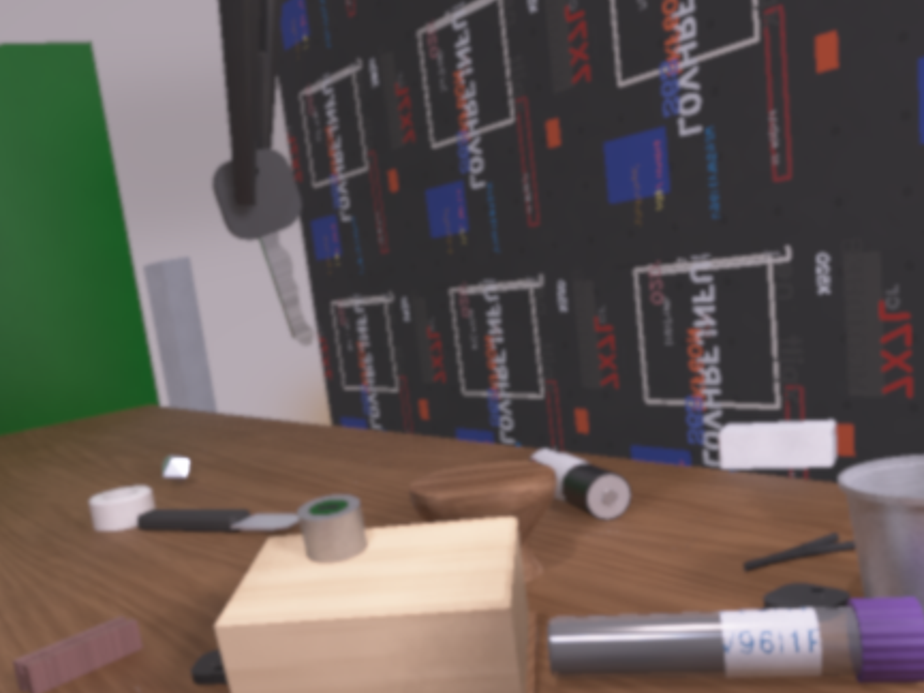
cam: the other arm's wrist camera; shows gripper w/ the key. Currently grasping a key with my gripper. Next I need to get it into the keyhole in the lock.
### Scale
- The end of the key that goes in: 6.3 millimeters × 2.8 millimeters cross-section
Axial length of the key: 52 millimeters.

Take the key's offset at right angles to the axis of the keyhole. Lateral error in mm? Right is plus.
3.2 mm
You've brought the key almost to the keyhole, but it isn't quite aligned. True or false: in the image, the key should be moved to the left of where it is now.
True
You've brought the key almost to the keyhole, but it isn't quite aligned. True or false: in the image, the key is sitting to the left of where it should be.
False
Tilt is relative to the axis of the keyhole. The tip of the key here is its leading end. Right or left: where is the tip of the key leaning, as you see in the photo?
right
